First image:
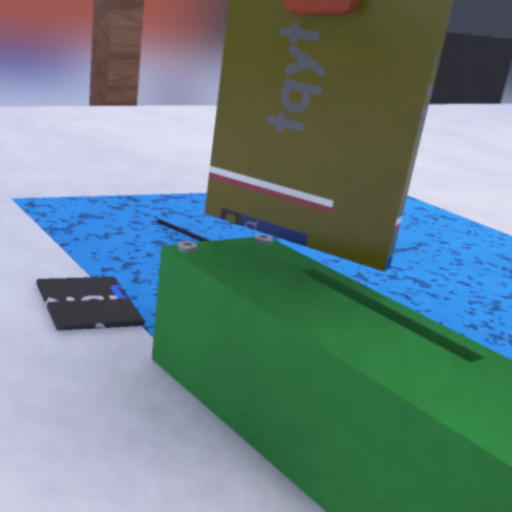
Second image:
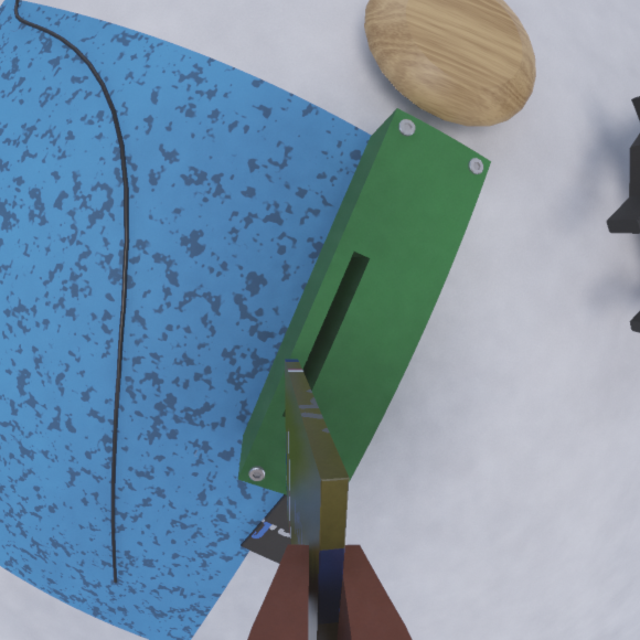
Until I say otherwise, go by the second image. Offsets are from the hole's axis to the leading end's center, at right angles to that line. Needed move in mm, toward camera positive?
29.5 mm
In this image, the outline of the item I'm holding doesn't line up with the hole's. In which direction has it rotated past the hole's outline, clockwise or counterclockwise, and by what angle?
Counterclockwise, 22.7°.
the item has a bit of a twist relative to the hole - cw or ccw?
ccw
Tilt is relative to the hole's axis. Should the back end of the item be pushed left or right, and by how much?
Left, 2.0°
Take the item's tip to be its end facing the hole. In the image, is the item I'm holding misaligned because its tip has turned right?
No
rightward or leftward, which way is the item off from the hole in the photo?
leftward
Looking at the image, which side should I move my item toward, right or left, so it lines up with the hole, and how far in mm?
Right, 19.8 mm
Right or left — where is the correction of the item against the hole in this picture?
Right
